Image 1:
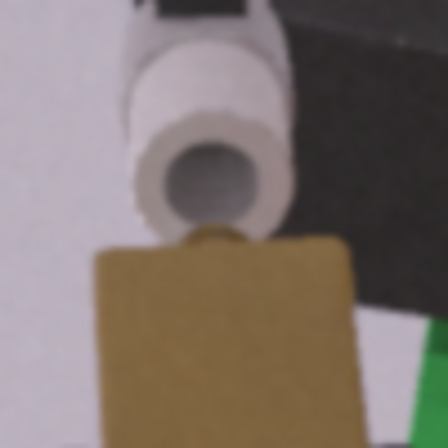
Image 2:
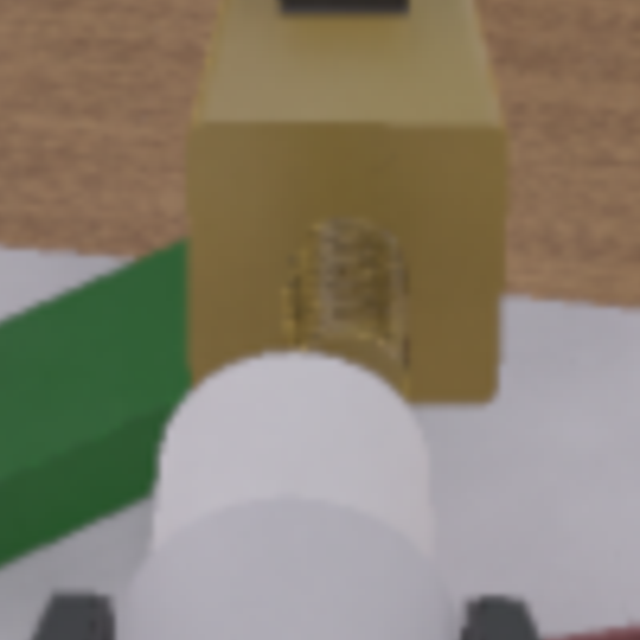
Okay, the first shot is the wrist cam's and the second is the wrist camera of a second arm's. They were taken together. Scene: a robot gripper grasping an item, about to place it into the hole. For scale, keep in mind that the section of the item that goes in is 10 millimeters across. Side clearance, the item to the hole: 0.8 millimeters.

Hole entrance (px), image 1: (211, 185)
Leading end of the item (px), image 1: (215, 259)
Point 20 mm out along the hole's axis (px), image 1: (217, 265)
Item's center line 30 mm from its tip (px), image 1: (226, 400)
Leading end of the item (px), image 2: (346, 388)
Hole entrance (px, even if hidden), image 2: (294, 467)
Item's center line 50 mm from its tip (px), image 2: (346, 126)
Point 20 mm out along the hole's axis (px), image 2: (298, 336)
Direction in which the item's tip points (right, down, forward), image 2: [-0.01, 0.58, -0.81]
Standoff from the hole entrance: 11.6 mm
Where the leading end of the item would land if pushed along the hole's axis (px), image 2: (346, 467)
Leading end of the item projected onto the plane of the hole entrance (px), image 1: (212, 213)

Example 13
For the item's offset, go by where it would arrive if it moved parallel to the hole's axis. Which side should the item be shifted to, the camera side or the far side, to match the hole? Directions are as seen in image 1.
The camera side, 3.7 mm.

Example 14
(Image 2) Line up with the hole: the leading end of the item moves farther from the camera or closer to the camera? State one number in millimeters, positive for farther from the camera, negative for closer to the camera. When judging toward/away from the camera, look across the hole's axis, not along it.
0.1

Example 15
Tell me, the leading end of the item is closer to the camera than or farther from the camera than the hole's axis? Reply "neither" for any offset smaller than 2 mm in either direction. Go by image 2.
neither
